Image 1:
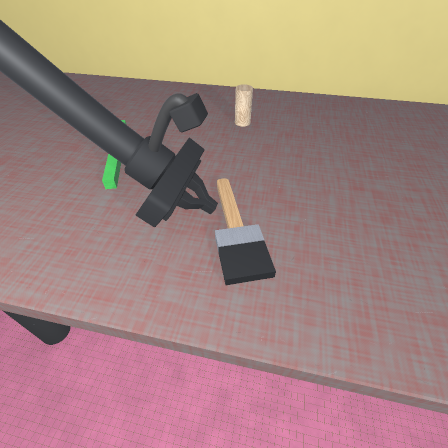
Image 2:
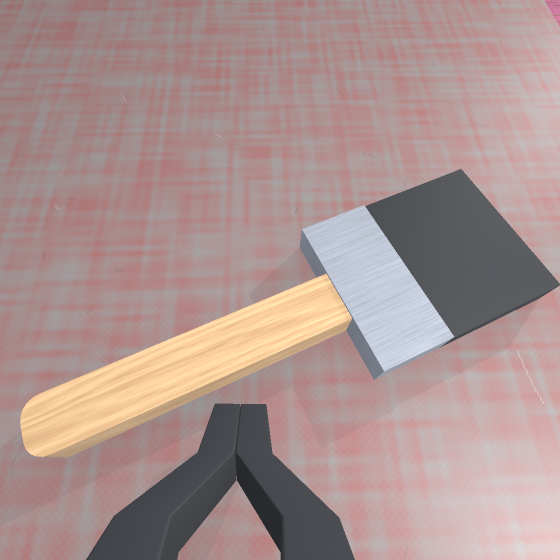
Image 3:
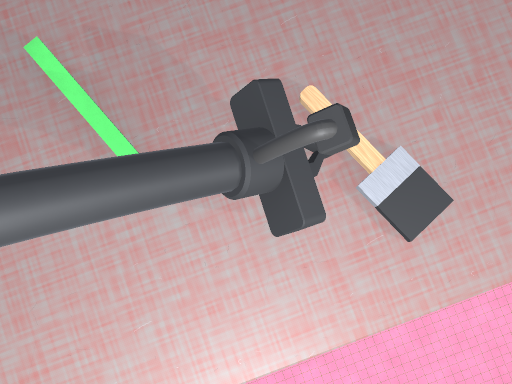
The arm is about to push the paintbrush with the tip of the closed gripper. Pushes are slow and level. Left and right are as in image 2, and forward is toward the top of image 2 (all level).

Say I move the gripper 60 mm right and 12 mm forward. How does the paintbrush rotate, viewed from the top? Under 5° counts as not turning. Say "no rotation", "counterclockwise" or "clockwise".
no rotation

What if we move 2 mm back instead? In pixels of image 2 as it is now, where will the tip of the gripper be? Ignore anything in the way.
(240, 424)

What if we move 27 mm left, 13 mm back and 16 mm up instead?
(126, 466)
